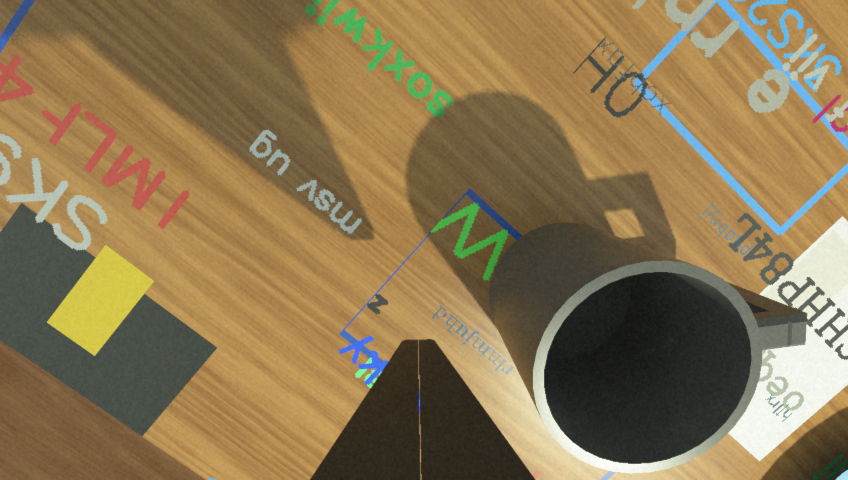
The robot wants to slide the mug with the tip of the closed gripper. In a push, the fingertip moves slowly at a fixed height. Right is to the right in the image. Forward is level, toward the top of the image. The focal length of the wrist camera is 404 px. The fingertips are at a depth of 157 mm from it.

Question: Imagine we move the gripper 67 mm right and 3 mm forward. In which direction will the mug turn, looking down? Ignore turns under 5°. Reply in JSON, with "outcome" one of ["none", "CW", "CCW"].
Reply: {"outcome": "none"}

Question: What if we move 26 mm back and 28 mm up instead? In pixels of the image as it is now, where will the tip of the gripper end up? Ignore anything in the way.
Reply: (419, 454)

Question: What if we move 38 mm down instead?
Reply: (417, 308)
